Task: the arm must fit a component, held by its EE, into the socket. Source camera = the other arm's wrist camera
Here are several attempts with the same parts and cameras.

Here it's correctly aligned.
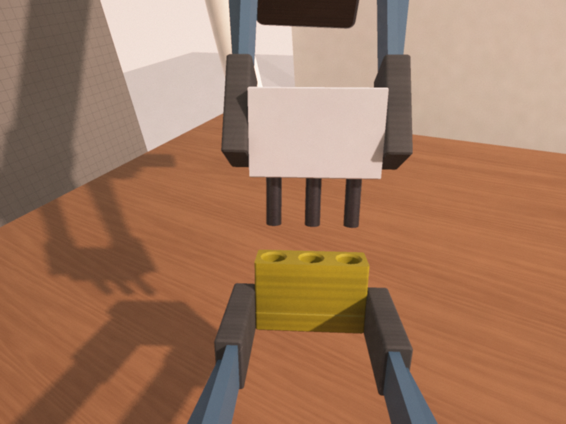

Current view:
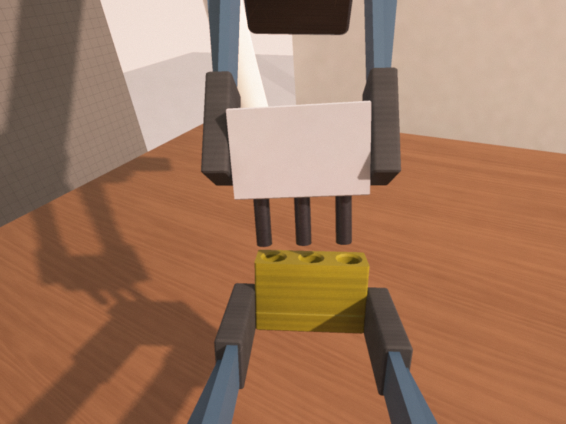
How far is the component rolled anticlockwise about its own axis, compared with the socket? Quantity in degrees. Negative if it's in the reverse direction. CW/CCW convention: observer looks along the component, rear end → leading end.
-0.8

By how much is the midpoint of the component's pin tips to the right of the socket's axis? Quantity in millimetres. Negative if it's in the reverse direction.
-2.4

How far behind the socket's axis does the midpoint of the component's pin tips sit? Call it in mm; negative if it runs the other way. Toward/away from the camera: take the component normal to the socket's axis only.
-4.8

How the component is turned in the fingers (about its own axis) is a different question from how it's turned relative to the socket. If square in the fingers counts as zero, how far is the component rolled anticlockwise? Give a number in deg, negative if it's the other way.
0.0
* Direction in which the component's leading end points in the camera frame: [0.05, 0.96, 0.28]

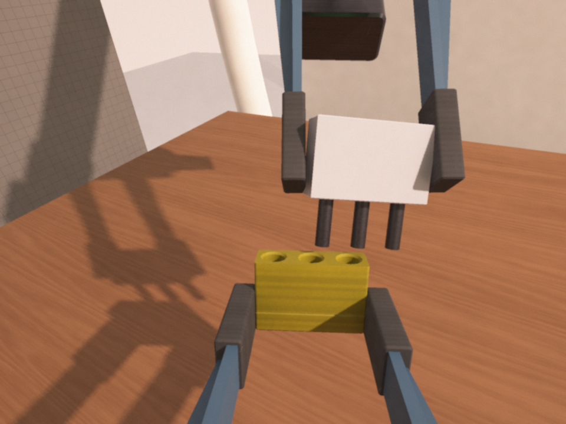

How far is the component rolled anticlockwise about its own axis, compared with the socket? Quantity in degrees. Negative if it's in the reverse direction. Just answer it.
10.3

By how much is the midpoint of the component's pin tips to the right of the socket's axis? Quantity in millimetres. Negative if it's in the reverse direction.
14.7

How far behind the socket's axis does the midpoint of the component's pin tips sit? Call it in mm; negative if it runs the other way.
6.1

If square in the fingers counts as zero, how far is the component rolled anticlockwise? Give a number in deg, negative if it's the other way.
10.7
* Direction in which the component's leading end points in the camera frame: [-0.07, 0.98, 0.16]

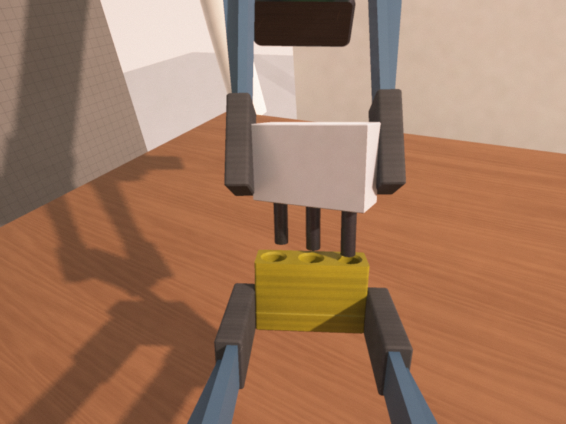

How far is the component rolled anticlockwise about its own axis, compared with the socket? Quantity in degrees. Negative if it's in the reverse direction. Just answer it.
-25.9

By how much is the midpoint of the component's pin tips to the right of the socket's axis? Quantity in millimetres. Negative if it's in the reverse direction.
0.5

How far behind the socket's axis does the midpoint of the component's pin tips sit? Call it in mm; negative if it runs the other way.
4.5

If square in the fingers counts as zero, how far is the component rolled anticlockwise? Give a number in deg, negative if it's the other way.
-25.9
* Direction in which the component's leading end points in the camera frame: [0.02, 0.96, 0.28]

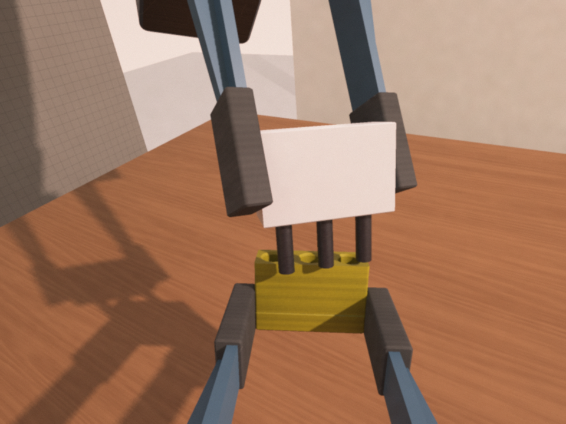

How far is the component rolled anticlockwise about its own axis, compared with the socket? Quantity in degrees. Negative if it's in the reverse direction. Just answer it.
15.4

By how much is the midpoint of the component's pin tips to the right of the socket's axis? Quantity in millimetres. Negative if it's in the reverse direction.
4.6

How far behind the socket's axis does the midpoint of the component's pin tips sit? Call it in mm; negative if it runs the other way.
-7.9

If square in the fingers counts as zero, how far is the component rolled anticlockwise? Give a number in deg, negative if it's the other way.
-14.3
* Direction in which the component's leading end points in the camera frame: [0.07, 0.96, 0.26]

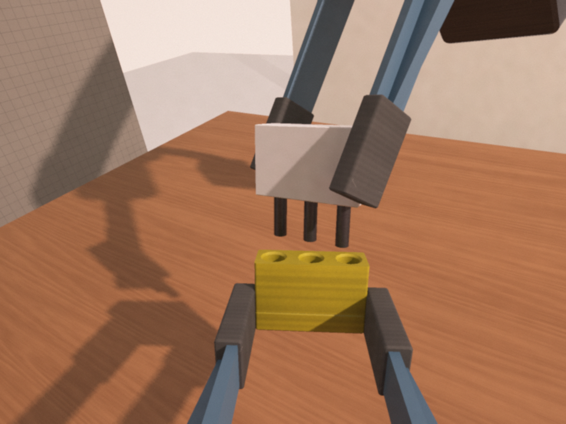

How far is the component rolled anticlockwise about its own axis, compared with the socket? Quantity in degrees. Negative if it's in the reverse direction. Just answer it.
-24.0

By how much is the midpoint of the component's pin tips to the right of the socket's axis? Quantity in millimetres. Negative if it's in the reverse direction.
-0.6

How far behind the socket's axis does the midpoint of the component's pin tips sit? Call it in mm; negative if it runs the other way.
15.3

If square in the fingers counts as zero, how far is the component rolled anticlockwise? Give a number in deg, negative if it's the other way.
27.7
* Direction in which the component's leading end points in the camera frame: [-0.01, 0.96, 0.28]

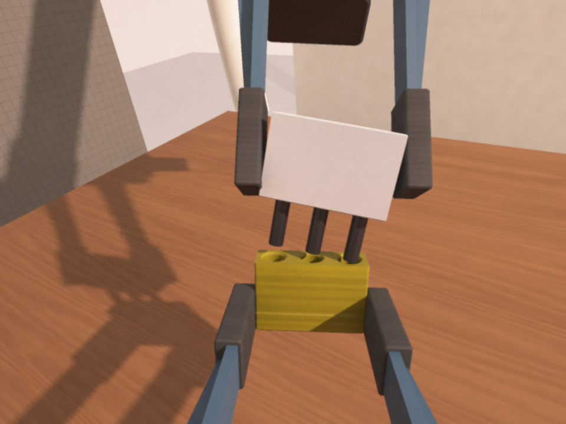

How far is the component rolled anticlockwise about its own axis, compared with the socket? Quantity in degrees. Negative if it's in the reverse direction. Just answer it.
-6.1

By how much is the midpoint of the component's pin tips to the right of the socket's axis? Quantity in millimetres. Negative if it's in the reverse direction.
0.4

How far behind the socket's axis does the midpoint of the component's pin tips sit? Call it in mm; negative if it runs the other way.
-0.8

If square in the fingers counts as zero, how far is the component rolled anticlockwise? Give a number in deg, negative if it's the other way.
-6.1
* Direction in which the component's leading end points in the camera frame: [-0.17, 0.95, 0.27]

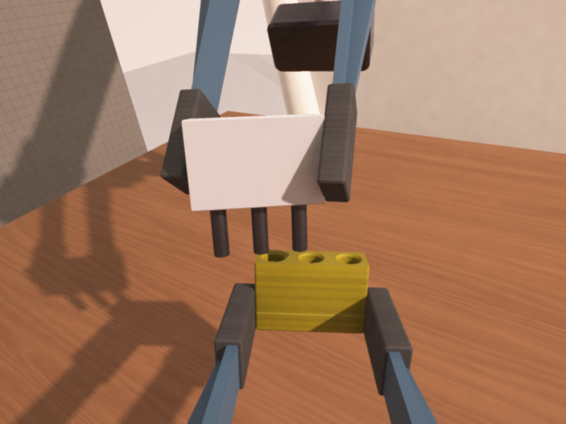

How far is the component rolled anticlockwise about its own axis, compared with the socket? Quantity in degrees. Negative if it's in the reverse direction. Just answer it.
8.8

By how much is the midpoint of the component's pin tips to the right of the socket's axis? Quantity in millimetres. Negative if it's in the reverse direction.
-15.7

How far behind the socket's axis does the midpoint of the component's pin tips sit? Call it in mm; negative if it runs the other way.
-3.9

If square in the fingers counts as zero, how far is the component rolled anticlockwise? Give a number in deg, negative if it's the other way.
21.6
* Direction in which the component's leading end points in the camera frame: [0.04, 0.96, 0.28]
